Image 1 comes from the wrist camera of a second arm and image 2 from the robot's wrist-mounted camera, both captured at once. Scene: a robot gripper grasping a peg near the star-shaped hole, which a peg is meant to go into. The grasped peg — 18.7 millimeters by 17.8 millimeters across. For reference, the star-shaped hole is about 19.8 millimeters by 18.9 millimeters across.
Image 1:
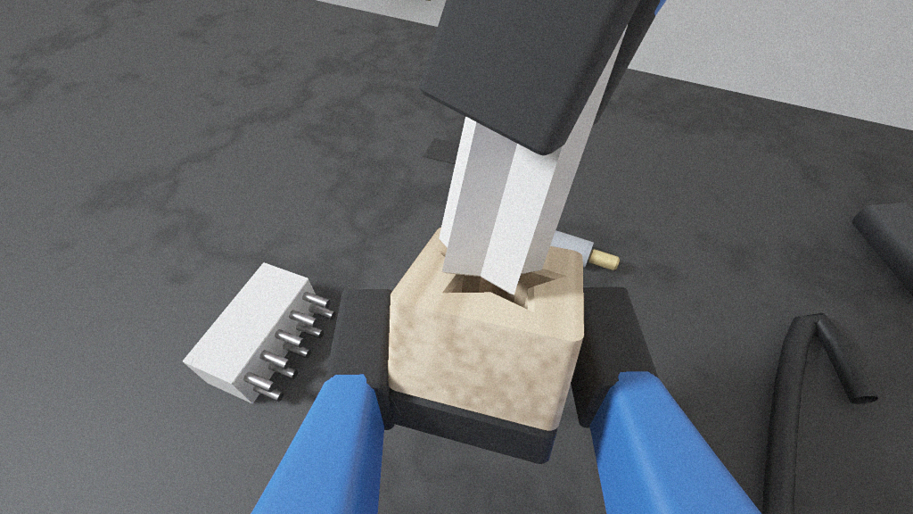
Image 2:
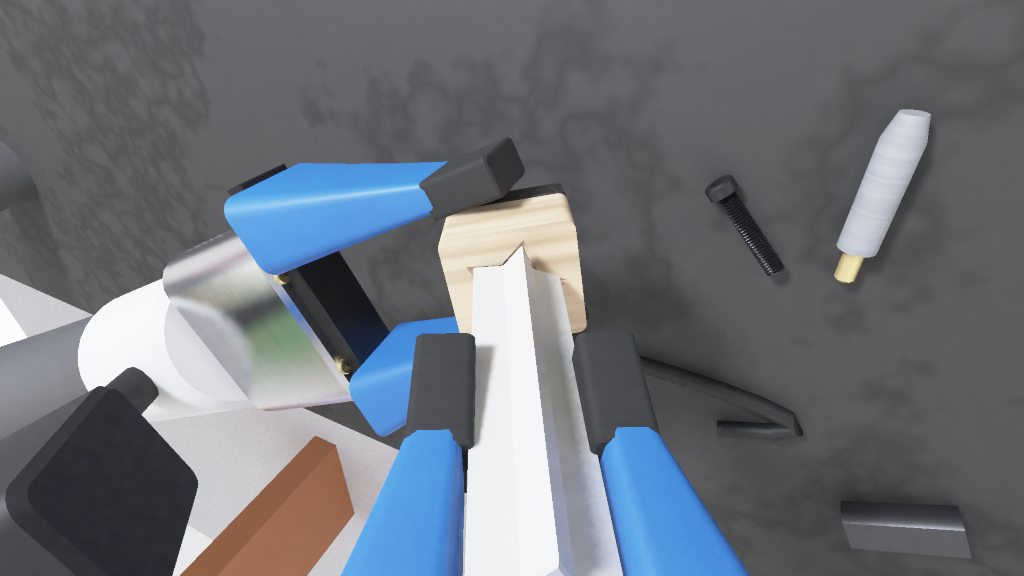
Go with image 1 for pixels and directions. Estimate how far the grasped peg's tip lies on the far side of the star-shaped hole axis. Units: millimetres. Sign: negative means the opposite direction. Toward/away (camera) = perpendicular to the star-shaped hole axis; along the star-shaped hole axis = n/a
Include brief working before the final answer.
Image 1: tip at x=485, y=263, star-shaped hole at x=497, y=272
Image 2: tip at x=514, y=282, star-shaped hole at x=515, y=288
Let g be the gap along the axis, d the offset away from image 1's camera, and s the offset to the right in image 1
s ≈ -2.2 mm
In image 1 it looks 1.2 mm out along the axis: 0.88 g + 0.48 d + 0.01 s = 1.2
In image 2 it looks -0.1 mm across the axis (right is positive): 0.97 d + 0.24 s = -0.1
Solving: g = 1.1 mm, d = 0.4 mm
=> 0.4
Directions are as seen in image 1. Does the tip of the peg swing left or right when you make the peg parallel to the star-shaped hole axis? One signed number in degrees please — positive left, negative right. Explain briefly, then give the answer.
Tip at x=485, y=263
10 mm back along its center line: x=501, y=209
If it were straight, that would be at x=493, y=208
The difference has a component of 7.5 px right
At about 6.32 px/mm, that's 7.5 / 6.32 = 1.2 mm
Its tail end leans asin(1.2 / 10) = 7° that way, so its tip points left
=> -7
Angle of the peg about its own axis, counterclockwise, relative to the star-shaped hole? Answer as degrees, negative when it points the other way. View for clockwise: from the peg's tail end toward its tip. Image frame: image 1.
0
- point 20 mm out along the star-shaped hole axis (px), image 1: x=515, y=156
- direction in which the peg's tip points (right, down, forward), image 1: [-0.20, 0.86, 0.46]
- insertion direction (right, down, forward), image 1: [-0.09, 0.89, 0.46]
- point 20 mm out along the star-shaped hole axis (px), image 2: x=516, y=341
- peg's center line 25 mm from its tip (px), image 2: x=521, y=363
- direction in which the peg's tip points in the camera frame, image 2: [-0.03, -0.59, 0.81]
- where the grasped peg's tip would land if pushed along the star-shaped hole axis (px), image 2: x=514, y=279
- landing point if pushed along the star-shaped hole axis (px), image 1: x=485, y=269
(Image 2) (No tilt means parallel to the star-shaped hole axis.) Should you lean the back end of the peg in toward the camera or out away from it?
toward
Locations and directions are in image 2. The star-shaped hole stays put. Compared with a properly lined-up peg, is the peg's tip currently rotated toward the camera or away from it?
The tip is rotated 6° toward the camera.
